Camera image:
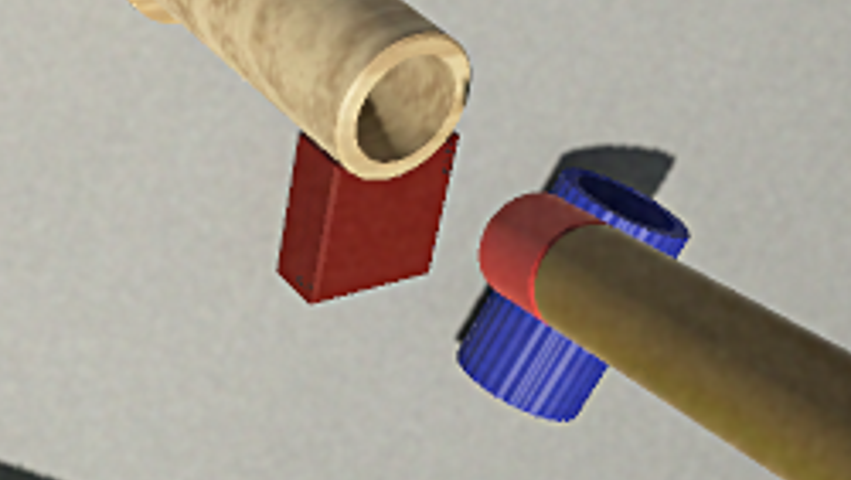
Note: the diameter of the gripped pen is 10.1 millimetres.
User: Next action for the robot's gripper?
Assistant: Tilt the gripped pen's tail end 5 degrees toward the bottom of the picture and 22 degrees to the far side, pivoting on its leading end. Shift the gripped pen 3 mm toward the top of the picture and 1 mm to the far side. Then guide it straight in.
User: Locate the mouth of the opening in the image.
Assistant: x=405, y=109
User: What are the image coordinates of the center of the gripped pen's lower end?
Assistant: x=524, y=242
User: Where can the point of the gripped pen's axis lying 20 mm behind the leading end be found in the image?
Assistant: x=628, y=304
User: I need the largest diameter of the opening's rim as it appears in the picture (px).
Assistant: 124
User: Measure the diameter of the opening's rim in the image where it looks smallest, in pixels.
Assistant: 79
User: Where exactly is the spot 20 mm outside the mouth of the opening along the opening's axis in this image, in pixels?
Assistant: x=525, y=206
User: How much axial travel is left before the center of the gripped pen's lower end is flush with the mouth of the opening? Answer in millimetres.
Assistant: 23 mm
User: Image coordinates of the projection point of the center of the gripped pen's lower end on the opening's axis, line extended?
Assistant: x=547, y=223
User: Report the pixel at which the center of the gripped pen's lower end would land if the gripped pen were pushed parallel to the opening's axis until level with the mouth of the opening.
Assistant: x=385, y=127
